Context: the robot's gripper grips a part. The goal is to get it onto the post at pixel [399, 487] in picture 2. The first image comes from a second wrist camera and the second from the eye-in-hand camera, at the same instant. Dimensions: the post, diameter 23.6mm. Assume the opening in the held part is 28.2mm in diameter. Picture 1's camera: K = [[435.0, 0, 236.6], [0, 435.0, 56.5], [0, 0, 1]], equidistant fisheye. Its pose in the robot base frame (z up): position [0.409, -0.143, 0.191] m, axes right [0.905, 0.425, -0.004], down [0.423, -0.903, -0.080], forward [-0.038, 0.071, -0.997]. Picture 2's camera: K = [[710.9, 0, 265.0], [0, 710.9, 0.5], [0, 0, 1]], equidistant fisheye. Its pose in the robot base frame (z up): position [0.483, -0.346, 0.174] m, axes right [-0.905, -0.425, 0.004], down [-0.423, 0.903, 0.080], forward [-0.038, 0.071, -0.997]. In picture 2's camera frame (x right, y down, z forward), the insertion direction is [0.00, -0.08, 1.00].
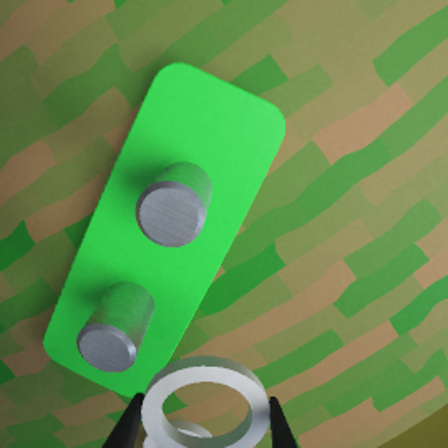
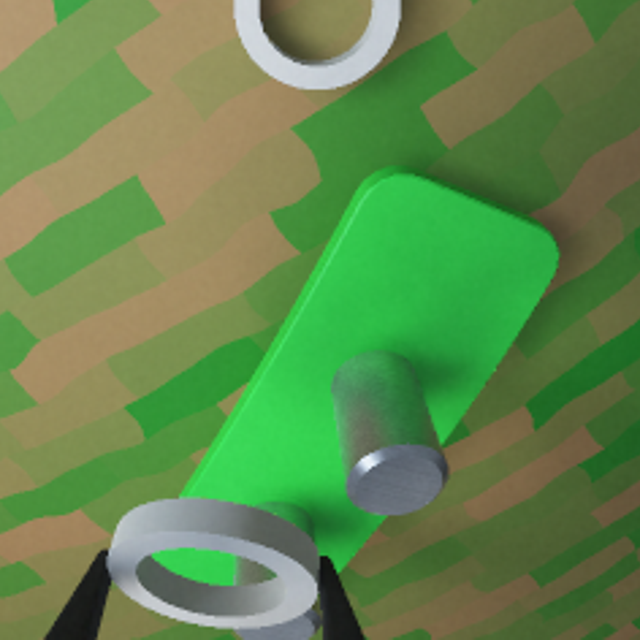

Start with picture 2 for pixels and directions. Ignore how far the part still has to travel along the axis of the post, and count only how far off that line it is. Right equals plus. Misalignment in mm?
-38 mm

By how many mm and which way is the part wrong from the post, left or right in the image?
38 mm left

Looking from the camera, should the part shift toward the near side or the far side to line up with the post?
Far side

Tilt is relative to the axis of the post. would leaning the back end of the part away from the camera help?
no

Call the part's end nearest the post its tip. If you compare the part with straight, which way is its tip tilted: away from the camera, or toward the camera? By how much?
Toward the camera, 9 degrees

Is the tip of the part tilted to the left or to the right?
The tip is tilted to the right.

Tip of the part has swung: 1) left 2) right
2
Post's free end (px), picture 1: [104, 351]
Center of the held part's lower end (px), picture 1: [205, 405]
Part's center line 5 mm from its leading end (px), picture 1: [205, 413]
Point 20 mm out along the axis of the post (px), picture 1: [88, 381]
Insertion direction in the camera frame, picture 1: [0.00, 0.08, 1.00]
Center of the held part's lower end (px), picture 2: [216, 552]
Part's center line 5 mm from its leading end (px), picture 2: [213, 573]
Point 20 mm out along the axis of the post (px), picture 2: [414, 549]
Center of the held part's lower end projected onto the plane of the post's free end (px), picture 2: [222, 480]
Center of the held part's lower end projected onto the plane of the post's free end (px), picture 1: [209, 368]

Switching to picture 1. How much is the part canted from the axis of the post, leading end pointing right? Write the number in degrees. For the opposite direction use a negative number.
-3

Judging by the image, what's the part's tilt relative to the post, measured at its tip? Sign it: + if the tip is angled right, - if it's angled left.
-3°
